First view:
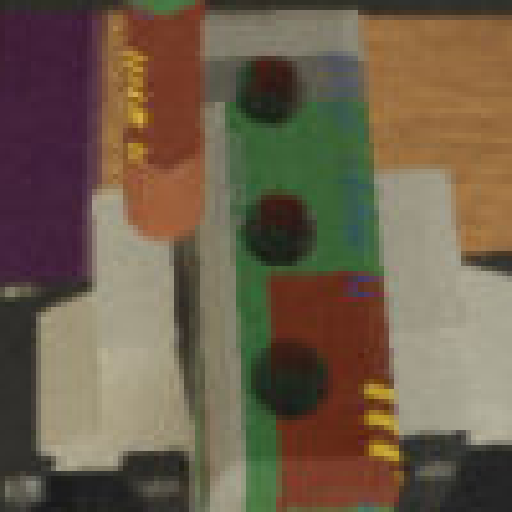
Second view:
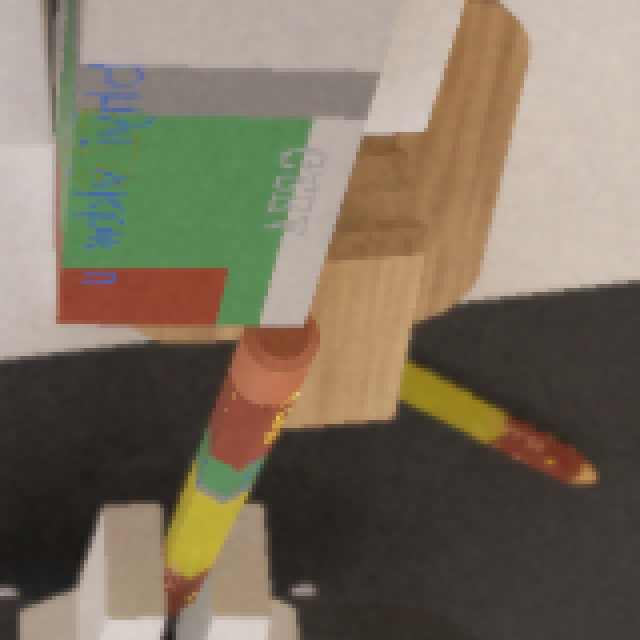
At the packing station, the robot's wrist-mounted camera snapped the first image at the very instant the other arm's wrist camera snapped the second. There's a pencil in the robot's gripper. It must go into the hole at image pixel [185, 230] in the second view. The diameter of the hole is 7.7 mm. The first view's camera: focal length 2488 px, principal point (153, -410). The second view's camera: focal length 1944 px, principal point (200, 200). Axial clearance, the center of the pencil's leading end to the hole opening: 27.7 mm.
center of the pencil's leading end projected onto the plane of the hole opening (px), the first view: (159, 312)
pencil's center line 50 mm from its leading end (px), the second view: (221, 477)
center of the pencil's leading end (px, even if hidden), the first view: (164, 210)
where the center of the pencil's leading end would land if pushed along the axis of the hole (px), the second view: (333, 160)
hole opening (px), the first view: (289, 378)

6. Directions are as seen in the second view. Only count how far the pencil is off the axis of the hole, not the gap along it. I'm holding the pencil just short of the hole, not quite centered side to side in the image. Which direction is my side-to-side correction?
Leftward.

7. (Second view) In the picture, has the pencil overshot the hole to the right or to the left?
It has overshot to the right.
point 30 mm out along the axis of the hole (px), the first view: (310, 273)

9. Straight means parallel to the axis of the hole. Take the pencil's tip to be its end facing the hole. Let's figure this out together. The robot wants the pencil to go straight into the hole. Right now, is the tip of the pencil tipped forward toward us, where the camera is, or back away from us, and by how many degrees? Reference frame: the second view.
Forward toward us, 10.2 degrees.

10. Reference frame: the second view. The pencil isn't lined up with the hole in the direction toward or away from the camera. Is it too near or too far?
Too far

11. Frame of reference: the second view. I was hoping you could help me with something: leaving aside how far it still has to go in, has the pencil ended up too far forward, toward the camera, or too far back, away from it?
back
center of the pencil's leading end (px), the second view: (283, 332)
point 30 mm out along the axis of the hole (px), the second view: (151, 411)
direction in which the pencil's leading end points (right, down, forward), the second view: [0.10, -0.40, -0.91]
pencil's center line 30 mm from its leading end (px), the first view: (163, 12)
